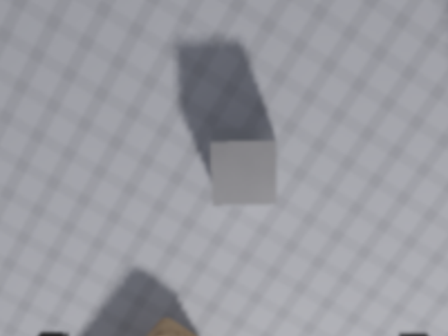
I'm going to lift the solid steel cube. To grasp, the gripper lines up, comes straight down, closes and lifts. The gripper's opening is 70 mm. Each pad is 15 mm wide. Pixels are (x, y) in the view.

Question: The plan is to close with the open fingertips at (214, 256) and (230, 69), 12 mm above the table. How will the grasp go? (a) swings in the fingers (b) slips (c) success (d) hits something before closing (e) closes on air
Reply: c
